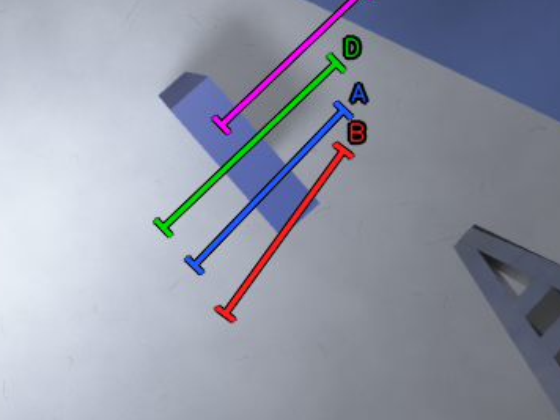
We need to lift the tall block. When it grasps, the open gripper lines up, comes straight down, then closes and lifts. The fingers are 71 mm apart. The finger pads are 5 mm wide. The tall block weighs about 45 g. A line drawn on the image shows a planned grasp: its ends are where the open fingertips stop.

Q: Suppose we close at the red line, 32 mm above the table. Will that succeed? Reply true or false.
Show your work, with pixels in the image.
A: Open fingertips: (225, 313) and (343, 150)
Way in: clear.
Between the pads: nothing. They close 9 mm to the side of it.
Answer: false
